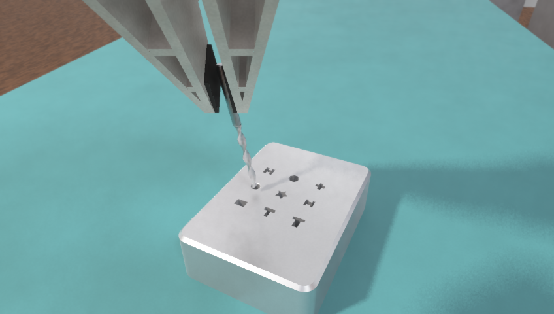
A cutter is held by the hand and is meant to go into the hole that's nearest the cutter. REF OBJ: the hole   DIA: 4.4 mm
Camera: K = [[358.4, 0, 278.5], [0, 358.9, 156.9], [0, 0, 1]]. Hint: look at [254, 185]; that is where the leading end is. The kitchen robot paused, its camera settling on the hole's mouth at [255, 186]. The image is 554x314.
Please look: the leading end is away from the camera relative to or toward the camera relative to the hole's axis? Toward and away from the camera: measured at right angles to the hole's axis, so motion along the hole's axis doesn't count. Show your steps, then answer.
Leading end at [254, 185], hole at [255, 186]
Gap along the axis ≈ 3.7 mm
Pushed straight in, it lands at [255, 191]
Its miss has a component of 5.7 px toward the camera
Scale that way ≈ 1.31 px/mm
Offset = 5.7 / 1.31 = 4.4 mm
Answer: toward

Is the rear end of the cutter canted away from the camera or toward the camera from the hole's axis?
away

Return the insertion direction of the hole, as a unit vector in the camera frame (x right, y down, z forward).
[0.00, 0.83, 0.56]

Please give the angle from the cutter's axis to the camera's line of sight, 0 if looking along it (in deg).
55°

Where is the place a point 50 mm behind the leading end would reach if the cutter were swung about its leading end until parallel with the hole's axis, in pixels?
[250, 85]

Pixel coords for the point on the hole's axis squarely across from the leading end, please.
[255, 180]

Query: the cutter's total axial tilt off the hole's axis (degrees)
11°
